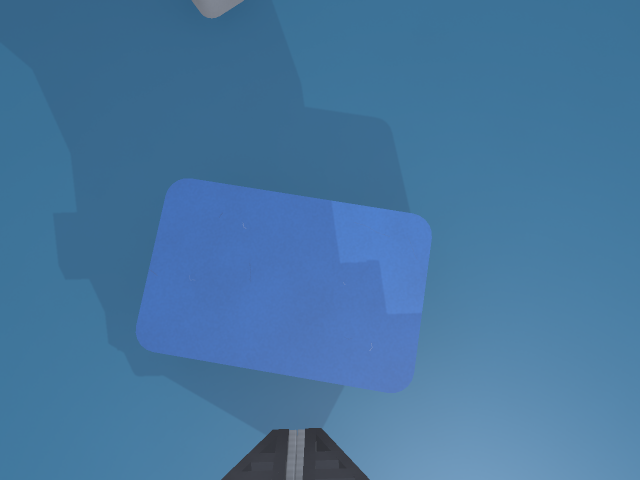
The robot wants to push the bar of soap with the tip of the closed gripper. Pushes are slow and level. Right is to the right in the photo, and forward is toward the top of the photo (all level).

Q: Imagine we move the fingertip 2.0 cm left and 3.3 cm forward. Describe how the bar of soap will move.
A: It slides, and turns clockwise by about 20° (seen from above).
